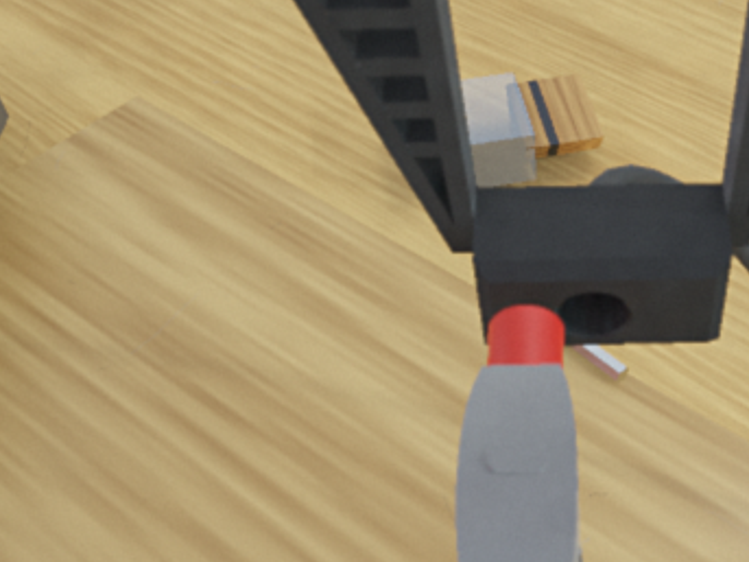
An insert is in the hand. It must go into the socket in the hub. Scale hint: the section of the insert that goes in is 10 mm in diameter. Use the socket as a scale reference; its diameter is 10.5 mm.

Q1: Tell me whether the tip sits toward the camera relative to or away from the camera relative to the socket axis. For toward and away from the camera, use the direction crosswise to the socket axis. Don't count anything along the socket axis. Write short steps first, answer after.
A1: Tip at (526, 327), socket at (593, 316)
Gap along the axis ≈ 6.2 mm
Pushed straight in, it lands at (526, 290)
Its miss has a component of 26.3 px toward the camera
Scale that way ≈ 4.3 px/mm
Offset = 26.3 / 4.3 = 6.1 mm
=> toward
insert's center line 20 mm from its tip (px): (523, 459)
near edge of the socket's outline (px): (593, 293)
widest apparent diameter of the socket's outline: 73 px
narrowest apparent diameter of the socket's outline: 43 px
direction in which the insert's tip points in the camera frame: [-0.02, -0.78, 0.63]
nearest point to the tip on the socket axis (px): (594, 352)
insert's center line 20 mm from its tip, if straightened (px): (523, 459)
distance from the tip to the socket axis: 11.2 mm
